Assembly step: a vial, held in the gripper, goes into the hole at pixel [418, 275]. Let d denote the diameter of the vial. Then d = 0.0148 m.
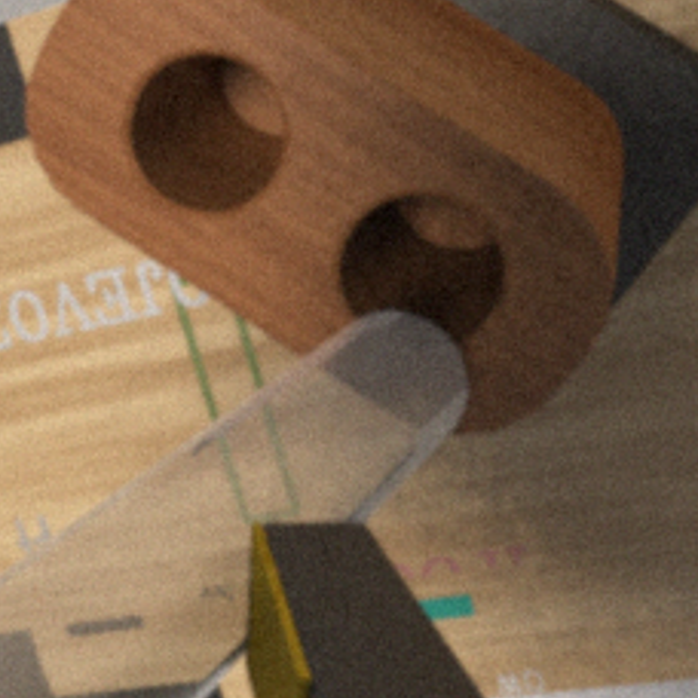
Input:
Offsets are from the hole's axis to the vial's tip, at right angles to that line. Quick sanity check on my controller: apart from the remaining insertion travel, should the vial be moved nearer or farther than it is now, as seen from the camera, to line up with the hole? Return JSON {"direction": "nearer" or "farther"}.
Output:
{"direction": "nearer"}
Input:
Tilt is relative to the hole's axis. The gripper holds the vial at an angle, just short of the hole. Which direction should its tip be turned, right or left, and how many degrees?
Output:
Left, 10 degrees
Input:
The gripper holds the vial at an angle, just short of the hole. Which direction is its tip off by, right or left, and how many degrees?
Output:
Right, 10 degrees
